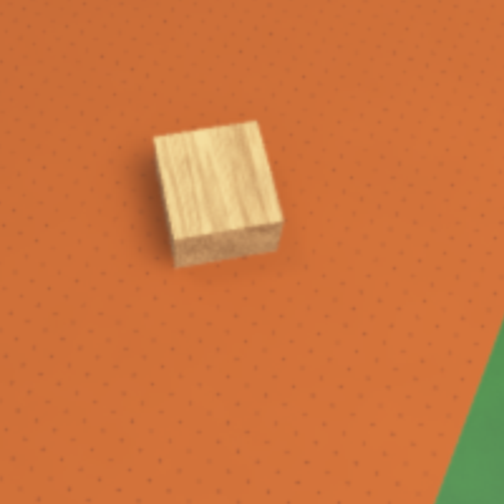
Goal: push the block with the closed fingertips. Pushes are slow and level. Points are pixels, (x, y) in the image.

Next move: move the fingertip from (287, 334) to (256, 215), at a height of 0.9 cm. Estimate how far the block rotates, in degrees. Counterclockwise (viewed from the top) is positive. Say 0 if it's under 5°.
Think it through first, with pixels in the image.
In the image, it goes mostly up.
The center of mass is at (216, 194). Projected to the push's height, it's at (215, 200).
The push's line passes right of the center of mass.
Pushing up, right of the center of mass, turns it counterclockwise.
Answer: 31
